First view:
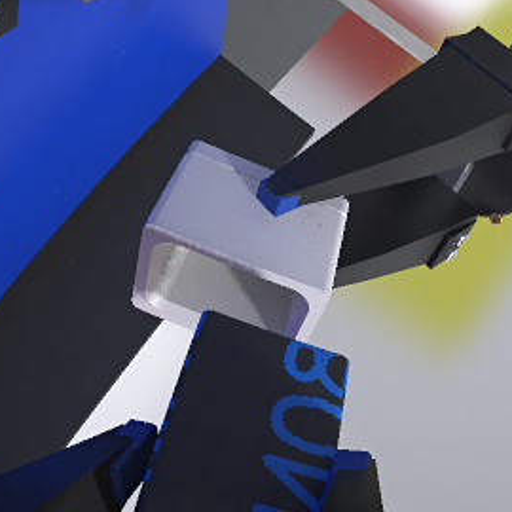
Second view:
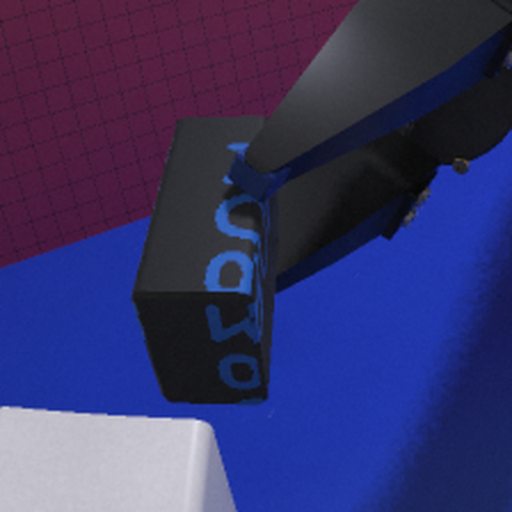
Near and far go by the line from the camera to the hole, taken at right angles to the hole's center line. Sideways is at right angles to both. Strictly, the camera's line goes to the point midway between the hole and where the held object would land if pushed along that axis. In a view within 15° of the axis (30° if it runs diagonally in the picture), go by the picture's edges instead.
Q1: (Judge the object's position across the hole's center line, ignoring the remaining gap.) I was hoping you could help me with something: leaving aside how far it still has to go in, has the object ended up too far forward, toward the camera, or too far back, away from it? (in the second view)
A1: forward
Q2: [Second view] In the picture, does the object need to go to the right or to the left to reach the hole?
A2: It needs to go to the left.
